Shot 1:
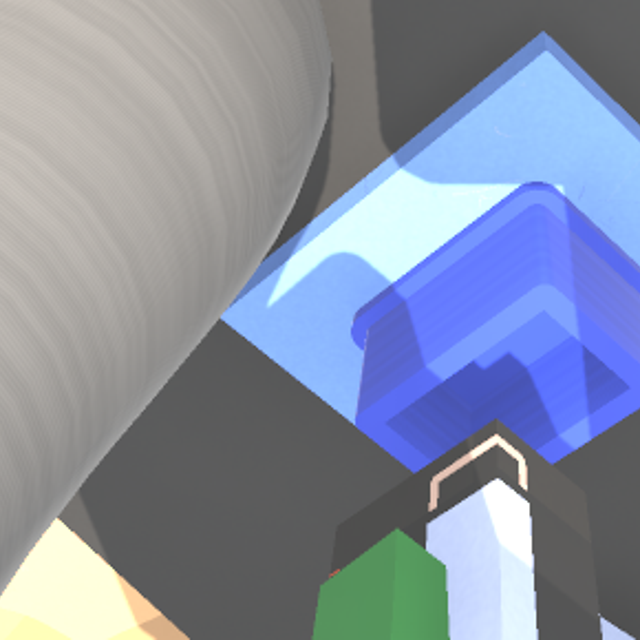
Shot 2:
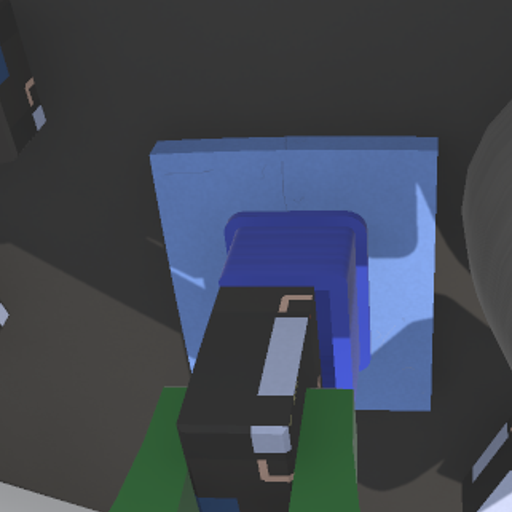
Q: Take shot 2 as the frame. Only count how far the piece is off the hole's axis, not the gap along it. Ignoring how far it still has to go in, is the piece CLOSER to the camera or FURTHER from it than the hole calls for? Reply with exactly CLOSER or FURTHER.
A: CLOSER
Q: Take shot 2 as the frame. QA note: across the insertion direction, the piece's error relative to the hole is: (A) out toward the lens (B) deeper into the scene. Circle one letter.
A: A
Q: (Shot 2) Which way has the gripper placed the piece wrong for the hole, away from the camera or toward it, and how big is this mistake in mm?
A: Toward the camera, 7.3 mm.
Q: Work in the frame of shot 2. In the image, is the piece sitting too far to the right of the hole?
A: No
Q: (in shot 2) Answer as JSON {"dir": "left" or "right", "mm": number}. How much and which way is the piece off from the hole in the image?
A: {"dir": "left", "mm": 2.4}
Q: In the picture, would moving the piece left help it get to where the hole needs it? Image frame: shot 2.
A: No
